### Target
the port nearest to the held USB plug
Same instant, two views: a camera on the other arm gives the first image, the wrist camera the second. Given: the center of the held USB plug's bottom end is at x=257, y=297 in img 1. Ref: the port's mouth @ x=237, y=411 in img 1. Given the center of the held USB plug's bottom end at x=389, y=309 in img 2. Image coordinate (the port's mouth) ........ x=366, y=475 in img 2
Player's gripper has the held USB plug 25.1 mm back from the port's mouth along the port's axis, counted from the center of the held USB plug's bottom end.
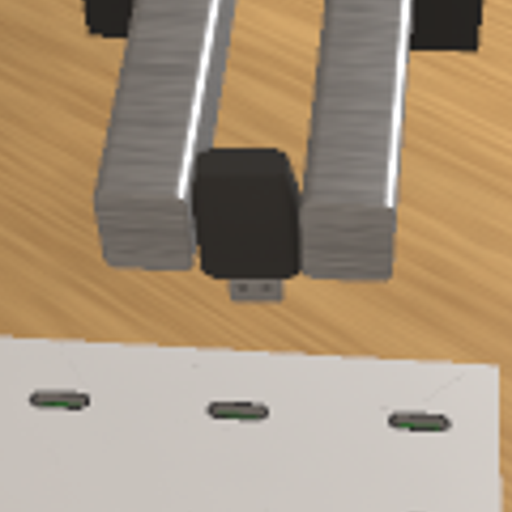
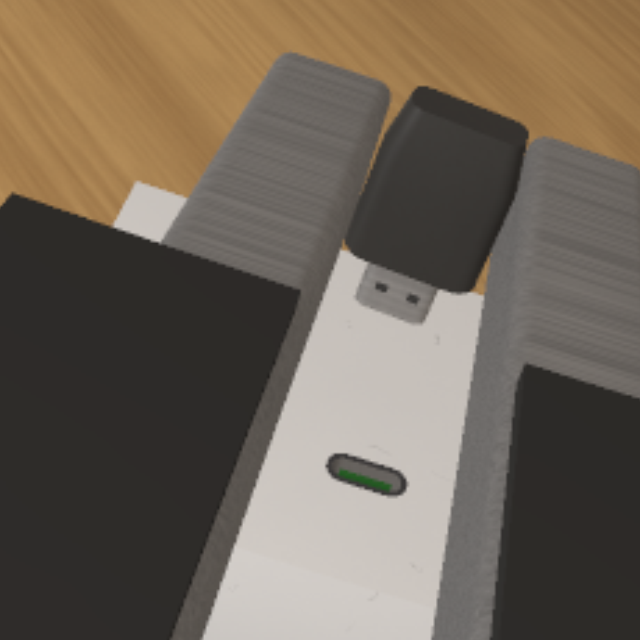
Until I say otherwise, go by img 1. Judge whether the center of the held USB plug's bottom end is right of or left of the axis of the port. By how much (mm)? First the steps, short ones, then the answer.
Lower end at x=257, y=297, port at x=237, y=411
Gap along the axis ≈ 25.1 mm
Pushed straight in, it lands at x=259, y=424
Its miss has a component of 21.1 px right
Scale that way ≈ 6.16 px/mm
Offset = 21.1 / 6.16 = 3.4 mm
So: right, 3.4 mm
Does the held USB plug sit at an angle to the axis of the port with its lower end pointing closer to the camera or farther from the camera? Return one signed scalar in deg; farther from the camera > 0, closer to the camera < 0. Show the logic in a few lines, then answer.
Lower end at x=257, y=297
20 mm back along its center line: x=245, y=196
If it were straight, that would be at x=255, y=182
The difference has a component of 12.1 px closer to the camera
At about 3.76 px/mm, that's 12.1 / 3.76 = 3.2 mm
Its top leans asin(3.2 / 20) = 9° that way, so its lower end points farther from the camera
So: 9
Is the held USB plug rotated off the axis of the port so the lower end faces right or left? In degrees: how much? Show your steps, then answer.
Lower end at x=257, y=297
20 mm back along its center line: x=245, y=196
If it were straight, that would be at x=255, y=182
The difference has a component of 10.8 px left
At about 7.11 px/mm, that's 10.8 / 7.11 = 1.5 mm
Its top leans asin(1.5 / 20) = 4° that way, so its lower end points right
So: right, 4°
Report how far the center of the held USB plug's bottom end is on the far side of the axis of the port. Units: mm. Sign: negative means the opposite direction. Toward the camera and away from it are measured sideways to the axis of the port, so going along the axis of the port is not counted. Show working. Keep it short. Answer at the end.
Img 1: lower end at x=257, y=297, port at x=237, y=411
Img 2: lower end at x=389, y=309, port at x=366, y=475
Let g be the gap along the axis, d the offset away from img 1's camera, and s the offset to the right in img 1
s ≈ 3.4 mm
In img 1 it looks 17.0 mm out along the axis: 0.77 g + 0.64 d - 0.01 s = 17.0
In img 2 it looks 18.1 mm out along the axis: 0.63 g - 0.76 d - 0.15 s = 18.1
Solving: g = 25.1 mm, d = -3.6 mm
So: -3.6
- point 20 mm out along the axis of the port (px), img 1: x=235, y=311
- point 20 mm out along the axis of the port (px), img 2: x=405, y=369
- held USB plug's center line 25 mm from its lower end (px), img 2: x=467, y=124
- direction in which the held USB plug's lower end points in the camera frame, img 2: [-0.38, 0.80, 0.46]
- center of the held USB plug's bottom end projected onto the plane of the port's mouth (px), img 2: x=342, y=446
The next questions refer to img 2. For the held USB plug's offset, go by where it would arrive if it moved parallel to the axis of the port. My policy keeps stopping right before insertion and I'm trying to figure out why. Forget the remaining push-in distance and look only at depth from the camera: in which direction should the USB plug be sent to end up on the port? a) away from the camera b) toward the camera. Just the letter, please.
b
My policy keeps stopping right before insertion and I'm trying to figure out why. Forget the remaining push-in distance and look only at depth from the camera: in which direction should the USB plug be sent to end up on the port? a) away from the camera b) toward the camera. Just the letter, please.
b
